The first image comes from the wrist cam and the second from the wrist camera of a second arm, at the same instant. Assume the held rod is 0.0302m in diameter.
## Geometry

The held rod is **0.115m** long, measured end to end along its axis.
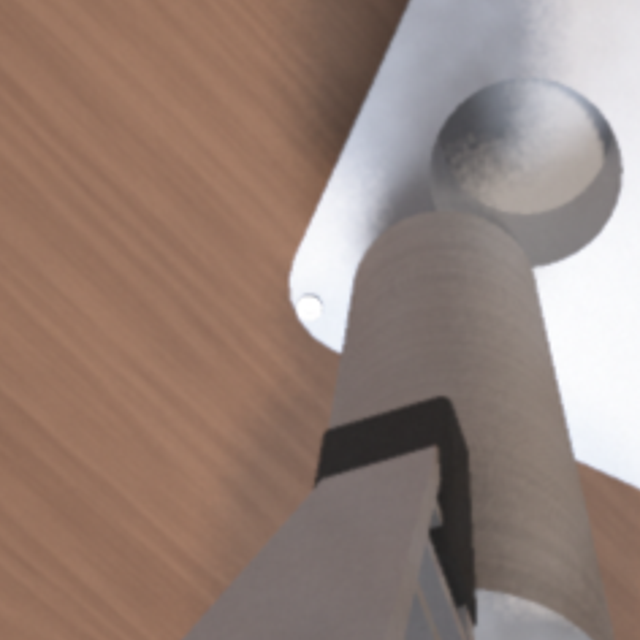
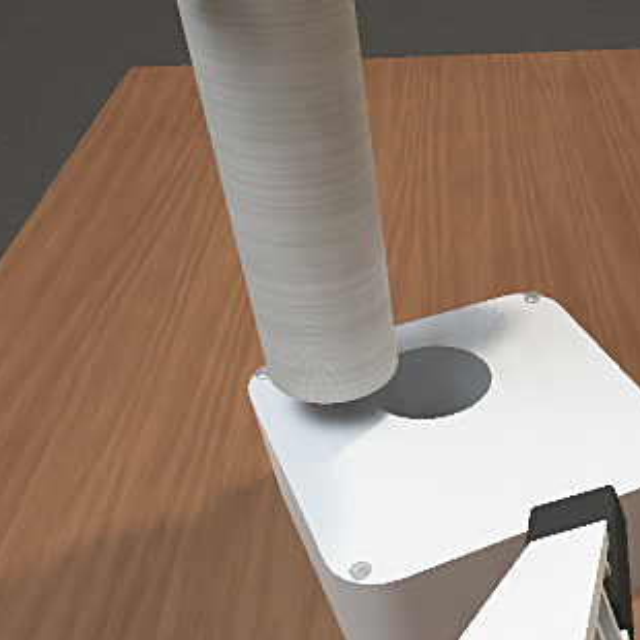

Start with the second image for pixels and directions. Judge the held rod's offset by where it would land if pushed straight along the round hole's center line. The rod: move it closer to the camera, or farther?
Farther
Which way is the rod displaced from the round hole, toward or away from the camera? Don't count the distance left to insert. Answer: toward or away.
toward
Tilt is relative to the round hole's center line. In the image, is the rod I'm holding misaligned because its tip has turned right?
No
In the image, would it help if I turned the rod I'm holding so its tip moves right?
Yes
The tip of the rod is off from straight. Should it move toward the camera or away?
toward
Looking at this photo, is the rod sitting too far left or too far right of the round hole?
It's sitting too far left.
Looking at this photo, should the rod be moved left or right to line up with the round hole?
It should be moved right.
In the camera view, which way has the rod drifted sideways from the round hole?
To the left
